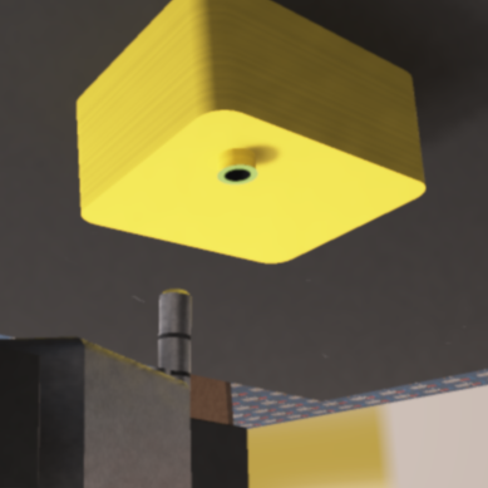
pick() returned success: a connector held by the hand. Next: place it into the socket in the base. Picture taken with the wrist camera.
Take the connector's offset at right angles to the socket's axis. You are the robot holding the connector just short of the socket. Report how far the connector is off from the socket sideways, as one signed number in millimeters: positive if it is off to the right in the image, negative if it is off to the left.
-15.4 mm

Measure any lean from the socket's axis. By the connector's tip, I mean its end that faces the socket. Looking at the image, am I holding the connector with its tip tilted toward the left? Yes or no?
No

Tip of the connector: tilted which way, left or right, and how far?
4.6° to the right

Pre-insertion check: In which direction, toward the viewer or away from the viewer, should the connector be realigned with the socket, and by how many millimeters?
Away from the viewer, 24.9 mm

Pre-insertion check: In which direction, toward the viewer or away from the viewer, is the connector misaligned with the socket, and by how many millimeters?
Toward the viewer, 24.9 mm

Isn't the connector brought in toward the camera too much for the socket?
Yes
